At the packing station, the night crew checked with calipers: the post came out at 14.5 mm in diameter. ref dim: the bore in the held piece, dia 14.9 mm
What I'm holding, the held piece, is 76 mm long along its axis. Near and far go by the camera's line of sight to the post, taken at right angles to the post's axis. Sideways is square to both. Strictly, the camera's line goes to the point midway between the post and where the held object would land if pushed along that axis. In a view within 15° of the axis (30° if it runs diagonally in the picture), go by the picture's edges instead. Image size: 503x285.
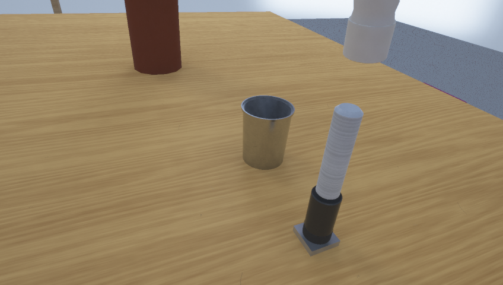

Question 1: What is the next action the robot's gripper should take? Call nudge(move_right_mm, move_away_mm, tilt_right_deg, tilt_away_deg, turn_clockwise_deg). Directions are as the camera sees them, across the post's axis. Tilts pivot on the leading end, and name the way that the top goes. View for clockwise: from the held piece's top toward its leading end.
nudge(-0.3, -5.0, 3, 7, 0)
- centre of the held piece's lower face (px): (364, 54)
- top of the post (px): (349, 107)
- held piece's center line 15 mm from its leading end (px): (371, 22)
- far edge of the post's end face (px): (350, 103)
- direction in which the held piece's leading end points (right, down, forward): [0.03, 0.78, 0.63]
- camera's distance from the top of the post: 16.1 cm

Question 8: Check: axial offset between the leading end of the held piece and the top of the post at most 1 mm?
no
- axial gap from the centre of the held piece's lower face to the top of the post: 25.4 mm
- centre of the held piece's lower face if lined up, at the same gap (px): (362, 57)
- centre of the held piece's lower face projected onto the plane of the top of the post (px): (351, 103)
